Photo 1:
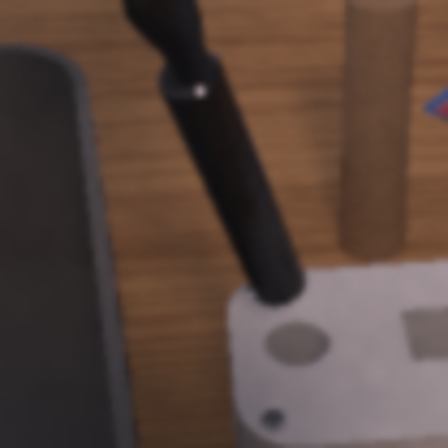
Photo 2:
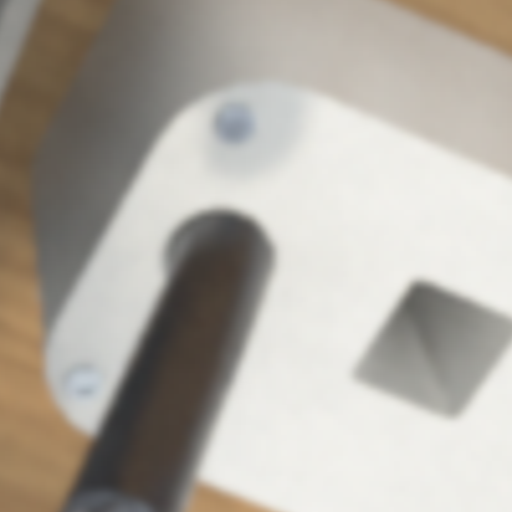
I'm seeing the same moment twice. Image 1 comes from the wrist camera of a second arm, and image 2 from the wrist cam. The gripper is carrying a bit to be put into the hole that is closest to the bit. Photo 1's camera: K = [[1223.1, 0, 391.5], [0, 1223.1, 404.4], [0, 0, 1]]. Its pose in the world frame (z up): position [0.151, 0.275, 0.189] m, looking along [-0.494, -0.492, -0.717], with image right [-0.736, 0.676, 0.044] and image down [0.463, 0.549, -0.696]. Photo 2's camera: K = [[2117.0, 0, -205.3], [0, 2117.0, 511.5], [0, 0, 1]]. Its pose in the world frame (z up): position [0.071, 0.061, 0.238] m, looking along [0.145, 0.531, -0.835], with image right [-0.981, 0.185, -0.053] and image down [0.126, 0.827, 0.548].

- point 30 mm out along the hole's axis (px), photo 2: (256, 414)
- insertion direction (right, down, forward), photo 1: [-0.04, 0.70, 0.72]
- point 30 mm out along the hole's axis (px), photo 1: (294, 195)
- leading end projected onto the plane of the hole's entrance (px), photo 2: (219, 213)
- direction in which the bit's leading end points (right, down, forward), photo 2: [0.35, -0.56, 0.75]
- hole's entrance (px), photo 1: (297, 343)
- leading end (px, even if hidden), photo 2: (230, 253)
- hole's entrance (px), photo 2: (216, 258)
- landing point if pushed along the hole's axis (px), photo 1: (282, 327)

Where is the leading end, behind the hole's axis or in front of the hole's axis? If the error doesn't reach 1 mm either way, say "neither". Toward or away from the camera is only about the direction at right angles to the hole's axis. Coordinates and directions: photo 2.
in front

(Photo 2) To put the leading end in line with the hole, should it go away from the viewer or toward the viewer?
away
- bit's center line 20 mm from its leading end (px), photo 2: (184, 362)
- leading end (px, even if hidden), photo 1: (281, 288)

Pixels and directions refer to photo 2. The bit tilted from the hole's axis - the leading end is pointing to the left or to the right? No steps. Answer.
right
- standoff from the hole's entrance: 8.6 mm

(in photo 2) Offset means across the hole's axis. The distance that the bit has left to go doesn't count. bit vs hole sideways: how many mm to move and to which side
1.3 mm, left

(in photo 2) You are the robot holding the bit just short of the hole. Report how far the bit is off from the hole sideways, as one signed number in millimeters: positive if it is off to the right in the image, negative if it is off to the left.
+1.3 mm

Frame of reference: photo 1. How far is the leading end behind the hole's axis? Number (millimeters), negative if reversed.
4.1
